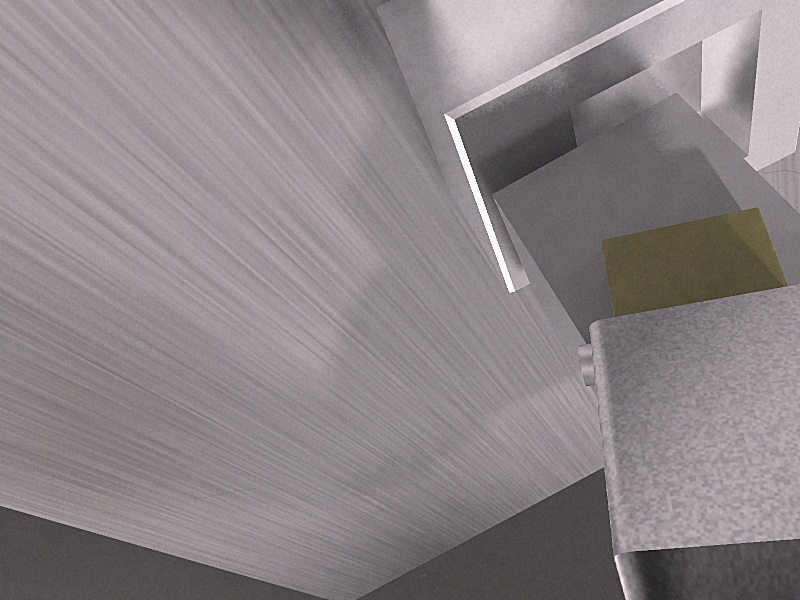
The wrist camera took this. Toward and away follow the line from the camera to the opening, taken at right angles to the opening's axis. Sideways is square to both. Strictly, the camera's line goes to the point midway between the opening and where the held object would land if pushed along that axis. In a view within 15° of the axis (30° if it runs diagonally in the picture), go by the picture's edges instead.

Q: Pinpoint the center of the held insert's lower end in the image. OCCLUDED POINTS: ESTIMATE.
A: (597, 205)
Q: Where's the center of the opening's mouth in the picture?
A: (667, 134)
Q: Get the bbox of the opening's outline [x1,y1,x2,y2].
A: [570, 9, 762, 233]
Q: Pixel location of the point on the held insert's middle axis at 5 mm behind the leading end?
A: (611, 223)
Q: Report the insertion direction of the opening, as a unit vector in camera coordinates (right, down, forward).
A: [-0.32, -0.72, 0.62]
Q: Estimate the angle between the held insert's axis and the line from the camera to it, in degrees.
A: 54°
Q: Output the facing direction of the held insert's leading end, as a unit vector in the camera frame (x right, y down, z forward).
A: [-0.33, -0.73, 0.60]
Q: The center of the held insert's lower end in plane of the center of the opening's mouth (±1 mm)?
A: No
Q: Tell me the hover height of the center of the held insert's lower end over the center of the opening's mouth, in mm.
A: 4 mm
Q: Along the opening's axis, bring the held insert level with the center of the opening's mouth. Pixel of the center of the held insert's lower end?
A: (587, 191)
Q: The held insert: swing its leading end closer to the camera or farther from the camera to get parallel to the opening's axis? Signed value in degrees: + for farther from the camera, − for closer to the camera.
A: 1
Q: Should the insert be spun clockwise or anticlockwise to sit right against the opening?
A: clockwise
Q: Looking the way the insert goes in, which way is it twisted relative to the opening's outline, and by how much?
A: Counterclockwise, 3°
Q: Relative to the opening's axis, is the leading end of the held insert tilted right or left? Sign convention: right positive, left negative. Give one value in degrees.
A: 0
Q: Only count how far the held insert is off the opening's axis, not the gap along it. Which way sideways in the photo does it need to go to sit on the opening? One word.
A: right
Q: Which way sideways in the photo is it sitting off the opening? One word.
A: left
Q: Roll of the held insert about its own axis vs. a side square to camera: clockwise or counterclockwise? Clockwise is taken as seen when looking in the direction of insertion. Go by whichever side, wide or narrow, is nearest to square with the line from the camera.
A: Clockwise
